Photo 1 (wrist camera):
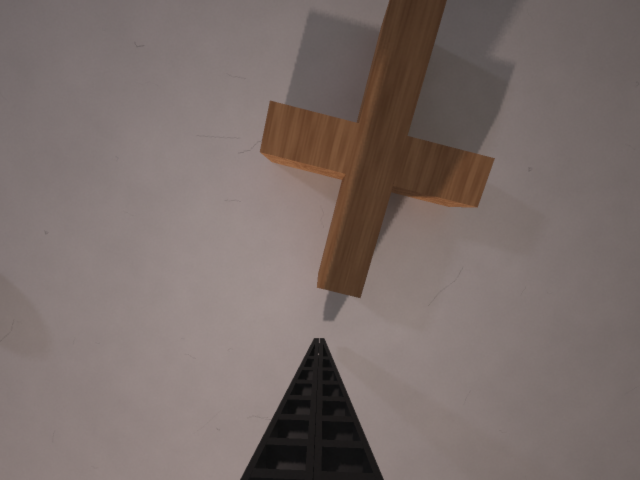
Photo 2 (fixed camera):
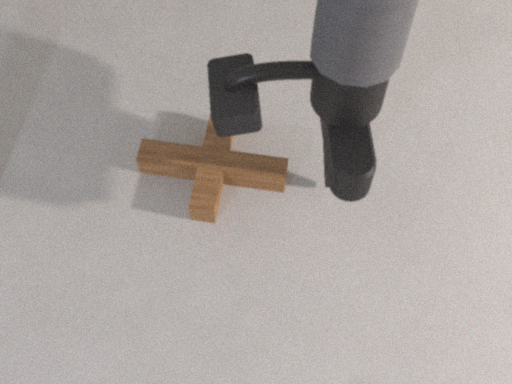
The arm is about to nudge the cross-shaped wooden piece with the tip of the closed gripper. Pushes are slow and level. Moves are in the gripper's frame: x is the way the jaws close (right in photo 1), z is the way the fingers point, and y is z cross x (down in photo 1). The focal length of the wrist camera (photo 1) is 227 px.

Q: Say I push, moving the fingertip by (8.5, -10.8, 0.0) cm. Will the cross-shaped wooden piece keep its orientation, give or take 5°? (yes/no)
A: no

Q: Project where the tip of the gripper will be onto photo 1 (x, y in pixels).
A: (479, 166)

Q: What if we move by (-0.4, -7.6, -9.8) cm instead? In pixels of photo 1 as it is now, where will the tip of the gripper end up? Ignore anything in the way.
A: (284, 266)
